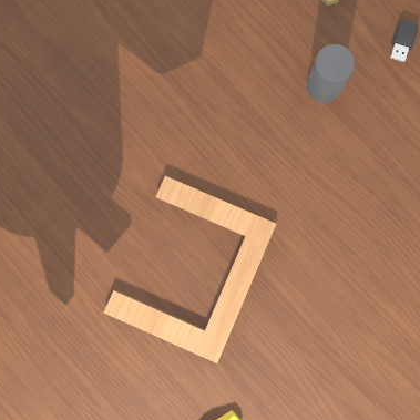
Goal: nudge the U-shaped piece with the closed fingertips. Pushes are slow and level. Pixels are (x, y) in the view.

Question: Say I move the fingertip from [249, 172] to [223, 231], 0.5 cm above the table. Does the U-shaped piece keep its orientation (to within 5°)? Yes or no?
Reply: Yes
